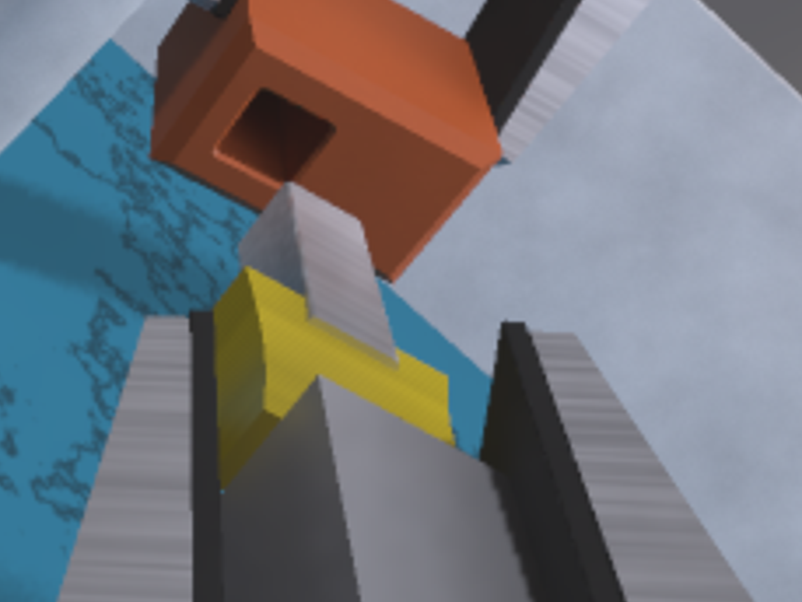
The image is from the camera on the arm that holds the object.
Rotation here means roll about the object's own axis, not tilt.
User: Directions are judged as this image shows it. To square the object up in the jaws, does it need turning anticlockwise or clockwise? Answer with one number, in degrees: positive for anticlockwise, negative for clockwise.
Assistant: 30

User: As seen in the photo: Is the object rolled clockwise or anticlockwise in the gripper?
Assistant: Clockwise

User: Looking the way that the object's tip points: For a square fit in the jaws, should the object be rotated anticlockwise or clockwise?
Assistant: Anticlockwise
